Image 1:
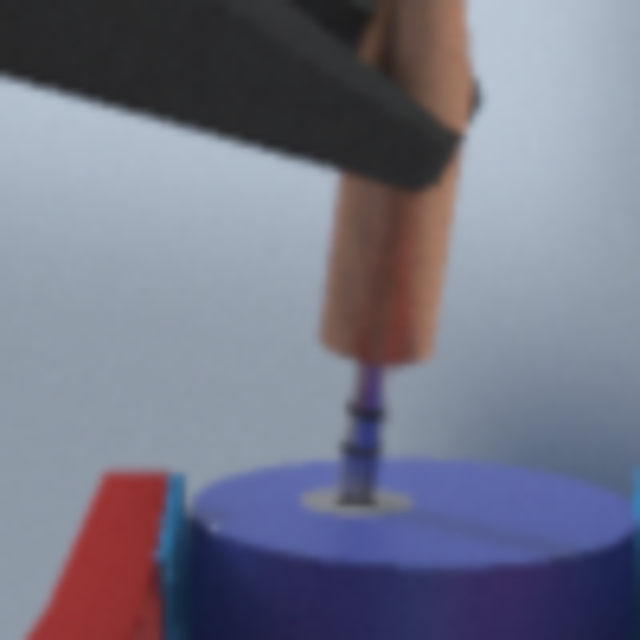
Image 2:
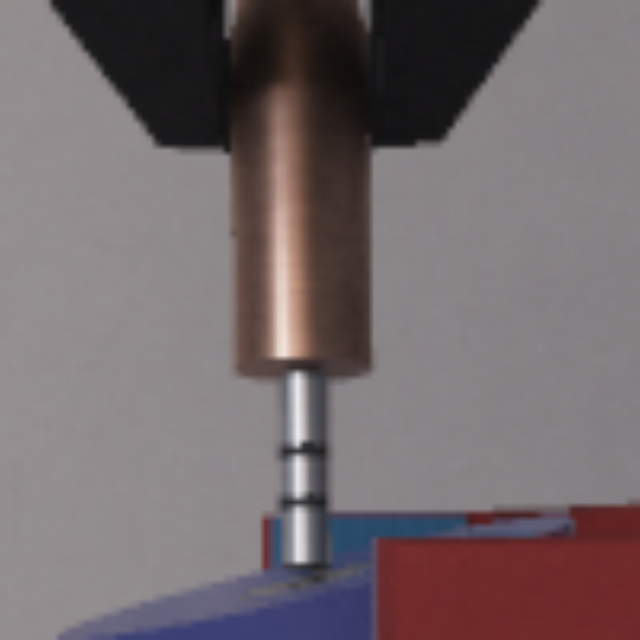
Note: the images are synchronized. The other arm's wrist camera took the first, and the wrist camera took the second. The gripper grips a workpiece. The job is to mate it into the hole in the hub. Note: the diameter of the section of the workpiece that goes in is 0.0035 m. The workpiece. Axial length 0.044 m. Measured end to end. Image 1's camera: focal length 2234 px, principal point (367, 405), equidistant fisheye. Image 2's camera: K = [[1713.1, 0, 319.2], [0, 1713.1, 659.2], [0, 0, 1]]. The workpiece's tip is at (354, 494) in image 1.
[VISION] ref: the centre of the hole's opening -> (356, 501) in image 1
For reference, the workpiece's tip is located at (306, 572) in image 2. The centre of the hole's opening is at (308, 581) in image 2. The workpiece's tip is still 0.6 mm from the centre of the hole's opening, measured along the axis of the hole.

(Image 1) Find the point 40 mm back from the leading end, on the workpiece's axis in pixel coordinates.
(417, 38)
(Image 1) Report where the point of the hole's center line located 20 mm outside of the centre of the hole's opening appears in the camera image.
(362, 267)
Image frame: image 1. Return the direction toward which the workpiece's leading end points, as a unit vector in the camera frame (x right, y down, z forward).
[-0.12, 0.90, 0.41]
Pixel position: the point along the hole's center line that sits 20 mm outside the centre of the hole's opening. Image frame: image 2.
(242, 294)
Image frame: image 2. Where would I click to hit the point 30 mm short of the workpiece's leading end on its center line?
(300, 140)
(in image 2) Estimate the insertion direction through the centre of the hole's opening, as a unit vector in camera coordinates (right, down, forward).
[0.22, 0.97, 0.12]
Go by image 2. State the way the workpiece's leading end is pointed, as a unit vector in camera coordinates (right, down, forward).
[0.01, 1.00, -0.02]
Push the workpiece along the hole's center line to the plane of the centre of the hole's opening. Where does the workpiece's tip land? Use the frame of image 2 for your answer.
(308, 581)
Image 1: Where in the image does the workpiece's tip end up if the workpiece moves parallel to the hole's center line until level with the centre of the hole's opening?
(354, 501)
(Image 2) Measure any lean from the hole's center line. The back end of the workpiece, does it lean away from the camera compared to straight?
Yes
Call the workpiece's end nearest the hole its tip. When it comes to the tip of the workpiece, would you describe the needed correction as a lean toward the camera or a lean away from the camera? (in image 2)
Away
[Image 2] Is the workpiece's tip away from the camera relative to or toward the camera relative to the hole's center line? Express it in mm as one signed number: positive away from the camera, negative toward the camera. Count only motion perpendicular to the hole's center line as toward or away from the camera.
-0.1
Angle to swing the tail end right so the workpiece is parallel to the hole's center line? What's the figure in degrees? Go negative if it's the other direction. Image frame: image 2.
-12.1
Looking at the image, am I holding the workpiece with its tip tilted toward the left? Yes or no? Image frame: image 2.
Yes
